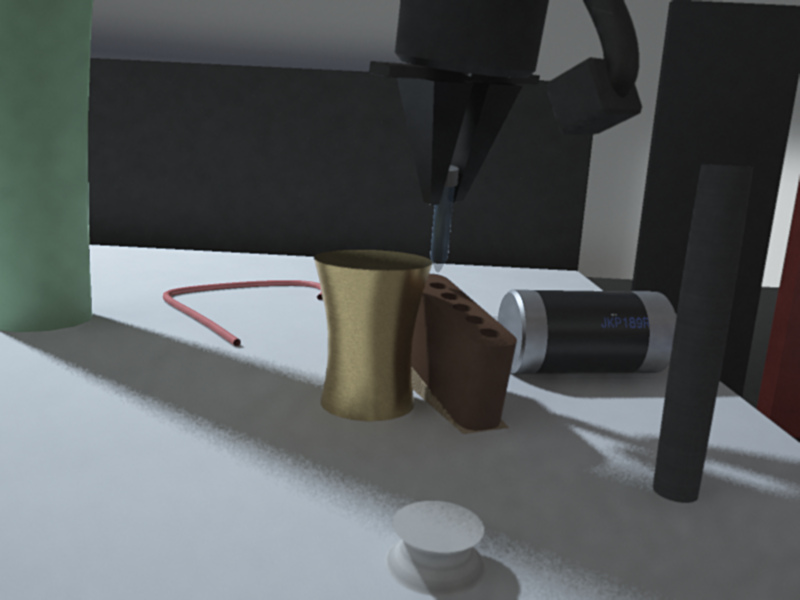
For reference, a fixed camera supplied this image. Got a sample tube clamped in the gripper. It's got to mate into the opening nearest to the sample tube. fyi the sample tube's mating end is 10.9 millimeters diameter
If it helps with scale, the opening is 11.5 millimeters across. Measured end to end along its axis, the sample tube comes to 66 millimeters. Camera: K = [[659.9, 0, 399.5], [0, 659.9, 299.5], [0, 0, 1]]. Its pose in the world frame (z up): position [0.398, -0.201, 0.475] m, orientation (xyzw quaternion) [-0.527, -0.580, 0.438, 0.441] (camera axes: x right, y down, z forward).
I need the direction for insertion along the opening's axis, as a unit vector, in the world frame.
[-0.16, -0.08, -0.98]

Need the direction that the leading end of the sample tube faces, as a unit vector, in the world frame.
[-0.22, -0.02, -0.97]

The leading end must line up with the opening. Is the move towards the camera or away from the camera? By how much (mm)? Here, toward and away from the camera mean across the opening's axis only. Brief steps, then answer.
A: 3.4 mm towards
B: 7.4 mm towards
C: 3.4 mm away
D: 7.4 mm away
Leading end at (437, 271), opening at (438, 285)
Gap along the axis ≈ 8.2 mm
Pushed straight in, it lands at (435, 283)
Its miss has a component of 1.9 px away from the camera
Scale that way ≈ 0.56 px/mm
Offset = 1.9 / 0.56 = 3.4 mm
Answer: A

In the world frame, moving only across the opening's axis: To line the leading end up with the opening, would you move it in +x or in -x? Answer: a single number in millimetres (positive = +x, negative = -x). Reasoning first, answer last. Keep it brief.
Move right ≈ 1.6 mm, along [0.03, 1.00, -0.08]
Move away from the camera ≈ -3.4 mm, along [-0.99, 0.04, 0.16]
x: 1.6 × 0.03 + -3.4 × -0.99 = 3.4 mm
Answer: +3.4

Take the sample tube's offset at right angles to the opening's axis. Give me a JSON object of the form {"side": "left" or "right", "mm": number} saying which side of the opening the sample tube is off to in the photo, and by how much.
{"side": "left", "mm": 1.6}

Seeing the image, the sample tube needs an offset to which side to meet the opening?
The right

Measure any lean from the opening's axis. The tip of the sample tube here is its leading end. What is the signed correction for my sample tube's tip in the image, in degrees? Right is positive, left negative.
-3°

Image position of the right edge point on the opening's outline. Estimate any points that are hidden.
(447, 287)

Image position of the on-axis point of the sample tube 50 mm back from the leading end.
(444, 194)

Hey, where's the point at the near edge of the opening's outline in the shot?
(437, 288)

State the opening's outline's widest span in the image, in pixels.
18 px

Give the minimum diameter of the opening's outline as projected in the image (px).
6 px

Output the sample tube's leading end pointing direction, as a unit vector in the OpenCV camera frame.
[-0.06, 0.90, 0.44]

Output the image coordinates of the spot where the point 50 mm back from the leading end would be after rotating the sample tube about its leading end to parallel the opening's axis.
(449, 193)

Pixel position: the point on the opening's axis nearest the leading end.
(440, 273)
